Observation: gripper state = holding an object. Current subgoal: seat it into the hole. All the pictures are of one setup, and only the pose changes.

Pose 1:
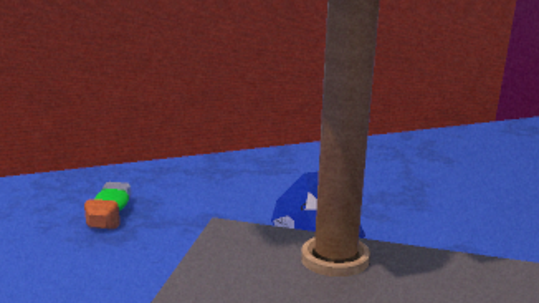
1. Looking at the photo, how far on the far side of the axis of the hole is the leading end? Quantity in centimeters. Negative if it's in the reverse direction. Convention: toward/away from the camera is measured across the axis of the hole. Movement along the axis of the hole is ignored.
0.0
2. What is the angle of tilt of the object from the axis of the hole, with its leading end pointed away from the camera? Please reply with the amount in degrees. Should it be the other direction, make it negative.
0.0
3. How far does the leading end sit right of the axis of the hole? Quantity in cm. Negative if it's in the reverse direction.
0.0
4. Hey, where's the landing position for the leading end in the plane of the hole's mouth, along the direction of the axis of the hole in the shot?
(336, 249)
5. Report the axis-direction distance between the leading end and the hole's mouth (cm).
0.0

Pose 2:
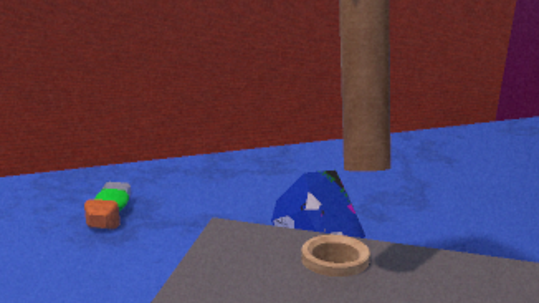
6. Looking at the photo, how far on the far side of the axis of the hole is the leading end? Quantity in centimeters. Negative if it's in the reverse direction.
-0.4
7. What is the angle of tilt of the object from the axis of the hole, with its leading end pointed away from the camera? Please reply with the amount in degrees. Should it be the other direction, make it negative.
-15.7
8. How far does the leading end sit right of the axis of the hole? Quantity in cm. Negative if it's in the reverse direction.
0.6
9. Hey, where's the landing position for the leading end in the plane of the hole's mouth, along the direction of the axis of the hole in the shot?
(359, 257)
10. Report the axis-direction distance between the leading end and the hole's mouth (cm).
2.4

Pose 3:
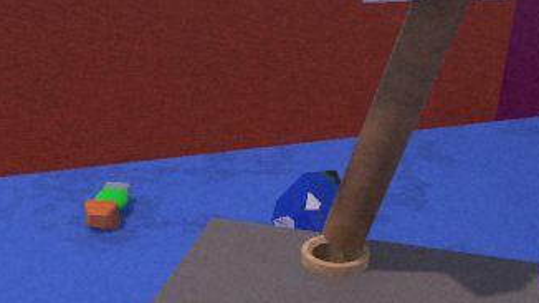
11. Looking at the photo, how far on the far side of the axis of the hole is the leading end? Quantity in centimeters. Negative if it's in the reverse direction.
0.0
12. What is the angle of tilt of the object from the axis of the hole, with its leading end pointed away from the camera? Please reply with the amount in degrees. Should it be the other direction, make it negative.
5.9
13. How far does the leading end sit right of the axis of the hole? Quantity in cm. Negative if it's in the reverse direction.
0.2
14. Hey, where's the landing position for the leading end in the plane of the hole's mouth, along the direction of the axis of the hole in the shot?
(341, 250)
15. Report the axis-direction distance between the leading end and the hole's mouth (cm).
0.4

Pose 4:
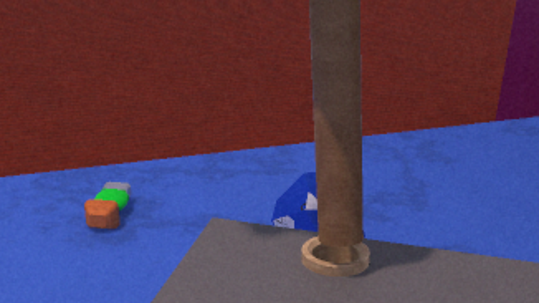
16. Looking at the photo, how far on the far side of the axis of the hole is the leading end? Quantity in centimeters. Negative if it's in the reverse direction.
-0.5
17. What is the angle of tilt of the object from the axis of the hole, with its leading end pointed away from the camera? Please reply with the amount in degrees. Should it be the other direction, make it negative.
-7.3
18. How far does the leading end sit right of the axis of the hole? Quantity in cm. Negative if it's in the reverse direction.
0.1
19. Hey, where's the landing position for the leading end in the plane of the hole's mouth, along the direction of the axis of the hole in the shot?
(339, 258)
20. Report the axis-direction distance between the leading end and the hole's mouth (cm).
0.5

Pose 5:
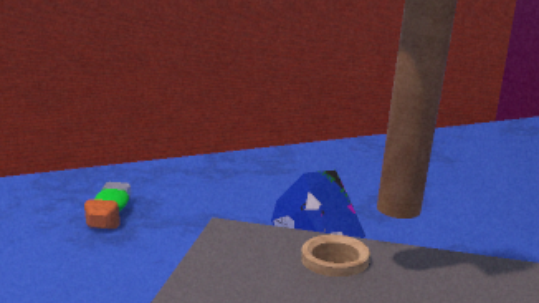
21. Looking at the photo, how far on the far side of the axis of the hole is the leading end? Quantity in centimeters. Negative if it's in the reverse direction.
0.1
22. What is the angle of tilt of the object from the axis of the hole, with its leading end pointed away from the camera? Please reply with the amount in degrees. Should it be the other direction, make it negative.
-1.1
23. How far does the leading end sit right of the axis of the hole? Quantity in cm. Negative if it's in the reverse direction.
1.5
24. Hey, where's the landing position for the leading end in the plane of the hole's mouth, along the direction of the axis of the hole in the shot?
(393, 252)
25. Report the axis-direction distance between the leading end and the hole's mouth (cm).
1.2

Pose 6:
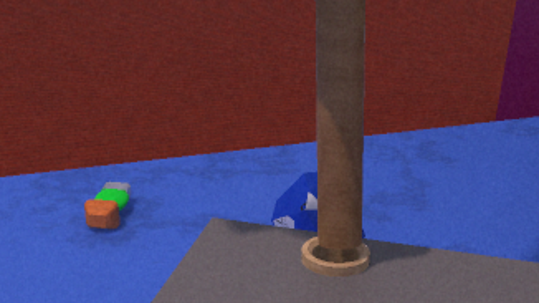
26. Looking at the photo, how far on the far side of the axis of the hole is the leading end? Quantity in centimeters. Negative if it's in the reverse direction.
-0.2
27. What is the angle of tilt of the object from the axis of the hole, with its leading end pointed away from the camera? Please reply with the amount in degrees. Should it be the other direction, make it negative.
-7.9
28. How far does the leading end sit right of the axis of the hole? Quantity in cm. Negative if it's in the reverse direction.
0.1
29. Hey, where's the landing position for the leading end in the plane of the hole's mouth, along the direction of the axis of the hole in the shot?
(339, 253)
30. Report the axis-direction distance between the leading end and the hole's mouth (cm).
0.3

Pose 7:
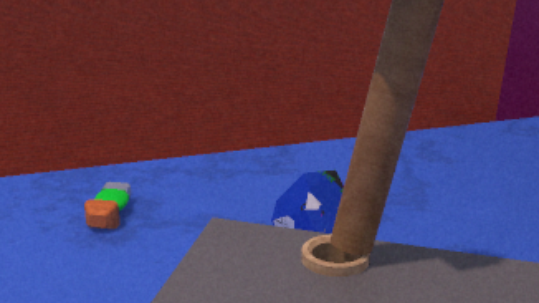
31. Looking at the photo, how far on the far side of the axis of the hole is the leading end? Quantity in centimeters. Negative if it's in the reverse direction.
0.1
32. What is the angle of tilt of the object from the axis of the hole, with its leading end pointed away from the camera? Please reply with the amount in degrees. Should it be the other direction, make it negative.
-4.1
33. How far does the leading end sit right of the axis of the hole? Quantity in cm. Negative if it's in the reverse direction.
0.4
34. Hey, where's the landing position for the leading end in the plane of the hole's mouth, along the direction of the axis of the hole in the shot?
(350, 249)
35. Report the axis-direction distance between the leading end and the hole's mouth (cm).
0.1

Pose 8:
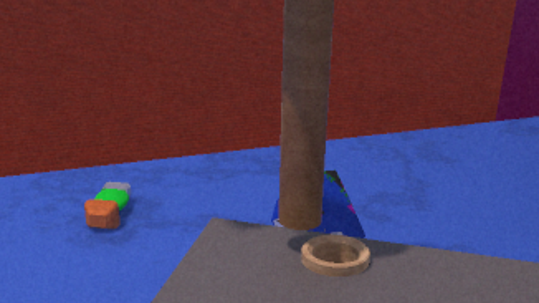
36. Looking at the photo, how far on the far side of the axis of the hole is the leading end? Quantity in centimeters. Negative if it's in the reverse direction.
0.7
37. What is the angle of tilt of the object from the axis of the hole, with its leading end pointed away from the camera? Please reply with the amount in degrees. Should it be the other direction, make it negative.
0.0
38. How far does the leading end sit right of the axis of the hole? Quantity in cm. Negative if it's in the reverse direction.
-1.0
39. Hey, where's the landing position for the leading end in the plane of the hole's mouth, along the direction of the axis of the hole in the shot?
(299, 235)
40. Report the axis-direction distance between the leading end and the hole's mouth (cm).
0.4
